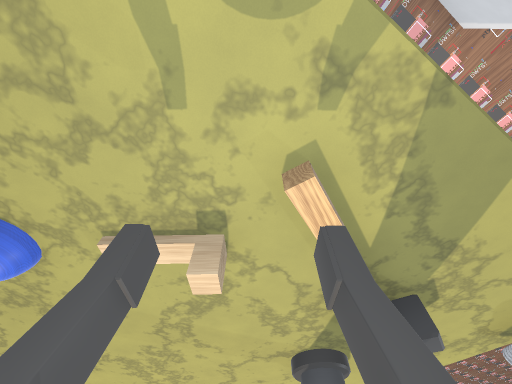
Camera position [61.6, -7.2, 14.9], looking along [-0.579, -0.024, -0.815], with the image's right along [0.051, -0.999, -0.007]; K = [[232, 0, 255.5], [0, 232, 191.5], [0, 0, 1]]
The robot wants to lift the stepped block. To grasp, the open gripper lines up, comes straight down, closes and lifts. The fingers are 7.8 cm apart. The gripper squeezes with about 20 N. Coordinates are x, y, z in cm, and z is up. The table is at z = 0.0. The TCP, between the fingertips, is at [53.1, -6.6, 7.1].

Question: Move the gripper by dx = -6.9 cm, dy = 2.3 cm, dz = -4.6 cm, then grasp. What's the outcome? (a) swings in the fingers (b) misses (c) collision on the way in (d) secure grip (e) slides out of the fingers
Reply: d

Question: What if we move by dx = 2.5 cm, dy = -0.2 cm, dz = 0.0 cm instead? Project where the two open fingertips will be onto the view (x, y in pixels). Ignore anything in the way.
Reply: [147, 198] and [332, 199]

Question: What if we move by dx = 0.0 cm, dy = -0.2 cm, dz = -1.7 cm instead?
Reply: [171, 216] and [314, 217]

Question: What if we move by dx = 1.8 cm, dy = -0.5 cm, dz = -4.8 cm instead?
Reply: [186, 160] and [314, 160]

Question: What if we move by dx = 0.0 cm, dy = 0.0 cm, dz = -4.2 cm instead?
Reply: [179, 190] and [302, 191]

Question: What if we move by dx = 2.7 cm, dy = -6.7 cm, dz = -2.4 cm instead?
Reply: [295, 173] and [449, 174]

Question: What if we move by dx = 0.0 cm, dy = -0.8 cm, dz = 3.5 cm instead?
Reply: [142, 311] and [357, 313]

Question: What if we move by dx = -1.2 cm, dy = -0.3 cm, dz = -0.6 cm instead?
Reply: [170, 246] and [315, 247]
